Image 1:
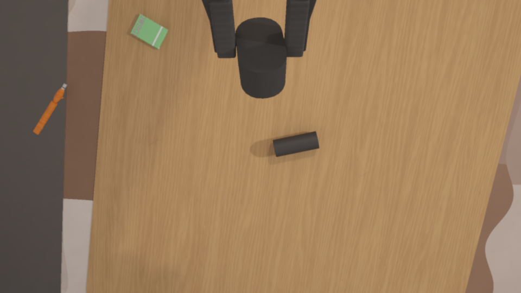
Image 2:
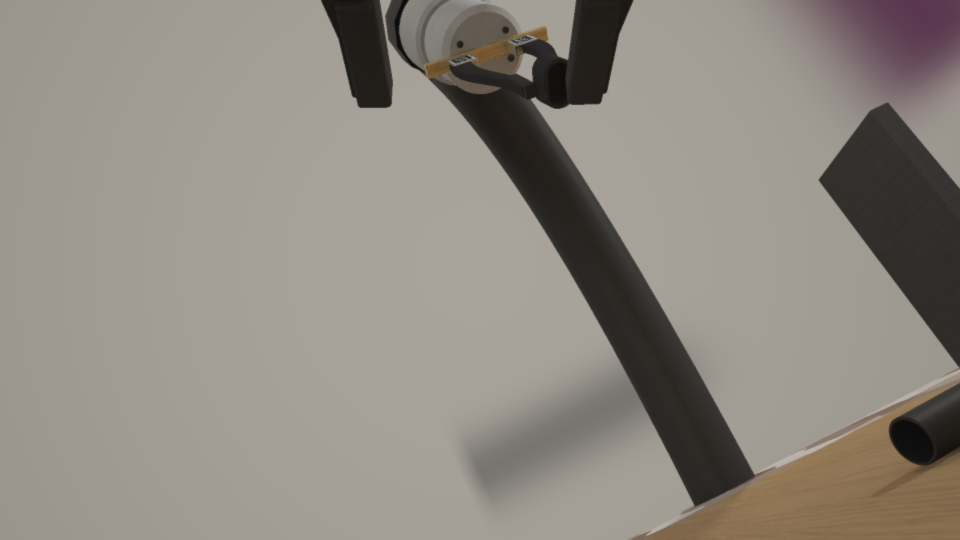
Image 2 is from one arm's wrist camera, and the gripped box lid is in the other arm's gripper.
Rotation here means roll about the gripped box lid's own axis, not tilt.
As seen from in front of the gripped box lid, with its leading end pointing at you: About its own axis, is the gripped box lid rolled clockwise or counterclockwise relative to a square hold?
clockwise
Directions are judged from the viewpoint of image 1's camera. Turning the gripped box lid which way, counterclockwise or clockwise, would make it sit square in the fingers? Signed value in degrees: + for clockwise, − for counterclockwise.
6.7
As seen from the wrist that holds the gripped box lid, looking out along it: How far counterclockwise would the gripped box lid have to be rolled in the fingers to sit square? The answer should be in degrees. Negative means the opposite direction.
-6.7
